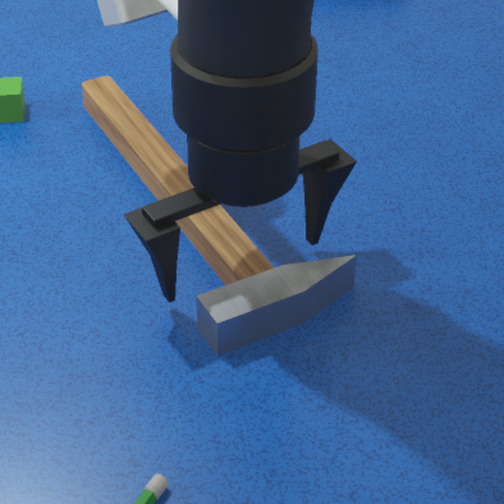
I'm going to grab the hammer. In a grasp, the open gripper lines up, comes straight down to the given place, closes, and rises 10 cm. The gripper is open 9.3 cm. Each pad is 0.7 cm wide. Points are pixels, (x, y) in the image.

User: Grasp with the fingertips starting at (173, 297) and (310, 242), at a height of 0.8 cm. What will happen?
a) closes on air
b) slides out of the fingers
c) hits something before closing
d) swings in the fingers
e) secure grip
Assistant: e
